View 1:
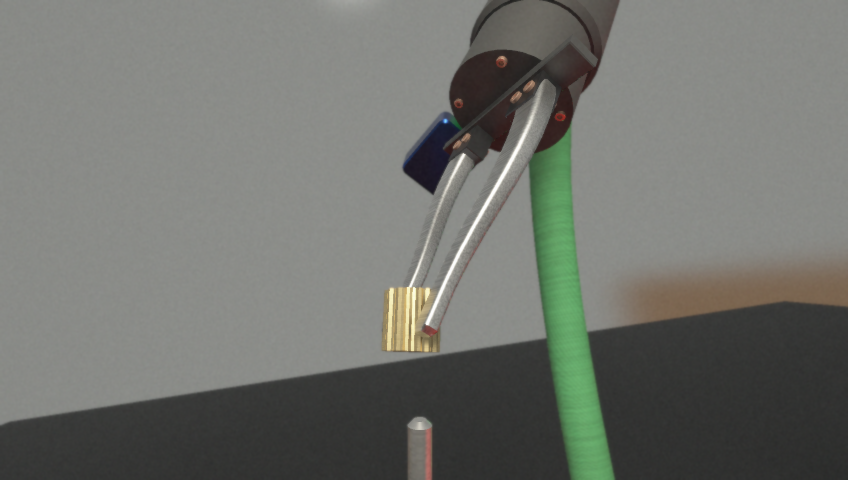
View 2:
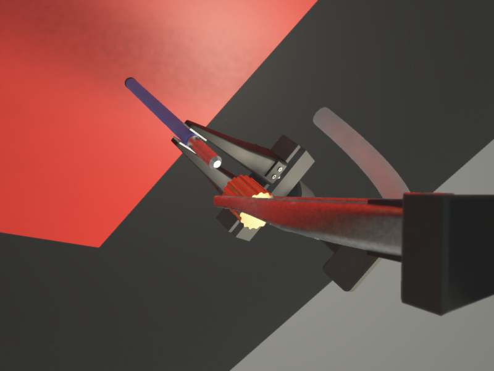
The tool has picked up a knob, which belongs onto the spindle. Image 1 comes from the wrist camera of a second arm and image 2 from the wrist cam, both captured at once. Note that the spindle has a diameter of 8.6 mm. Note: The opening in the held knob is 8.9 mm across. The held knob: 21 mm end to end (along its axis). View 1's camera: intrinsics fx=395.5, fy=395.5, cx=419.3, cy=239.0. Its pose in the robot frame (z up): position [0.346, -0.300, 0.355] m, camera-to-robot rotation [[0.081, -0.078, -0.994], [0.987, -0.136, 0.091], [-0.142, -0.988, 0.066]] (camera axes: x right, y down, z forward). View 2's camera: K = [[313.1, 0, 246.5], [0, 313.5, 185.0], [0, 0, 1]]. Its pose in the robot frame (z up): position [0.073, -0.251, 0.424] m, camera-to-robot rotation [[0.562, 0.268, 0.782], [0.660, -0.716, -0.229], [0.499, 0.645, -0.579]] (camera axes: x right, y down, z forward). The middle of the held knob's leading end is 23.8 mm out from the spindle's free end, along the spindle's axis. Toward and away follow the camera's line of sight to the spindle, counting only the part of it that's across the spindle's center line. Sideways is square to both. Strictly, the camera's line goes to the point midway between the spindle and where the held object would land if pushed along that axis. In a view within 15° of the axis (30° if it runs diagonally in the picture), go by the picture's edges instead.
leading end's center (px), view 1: (410, 351)
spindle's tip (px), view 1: (419, 419)
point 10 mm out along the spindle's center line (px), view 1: (419, 390)
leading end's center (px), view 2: (239, 192)
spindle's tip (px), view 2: (217, 164)
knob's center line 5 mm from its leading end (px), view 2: (243, 196)
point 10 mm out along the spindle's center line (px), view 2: (226, 173)
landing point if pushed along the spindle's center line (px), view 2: (216, 170)
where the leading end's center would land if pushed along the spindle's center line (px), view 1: (410, 421)
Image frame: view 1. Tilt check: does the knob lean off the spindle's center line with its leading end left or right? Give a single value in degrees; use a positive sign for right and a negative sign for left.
-2
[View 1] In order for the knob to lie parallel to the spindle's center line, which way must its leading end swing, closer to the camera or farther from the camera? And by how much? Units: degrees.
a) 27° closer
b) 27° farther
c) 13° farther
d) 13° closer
c
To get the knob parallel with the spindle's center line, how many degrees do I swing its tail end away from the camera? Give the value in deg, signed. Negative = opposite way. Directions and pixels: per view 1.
-13
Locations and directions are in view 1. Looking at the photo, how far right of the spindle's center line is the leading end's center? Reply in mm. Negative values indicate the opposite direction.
-3.3
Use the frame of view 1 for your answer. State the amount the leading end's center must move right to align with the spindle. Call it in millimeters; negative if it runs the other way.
3.3
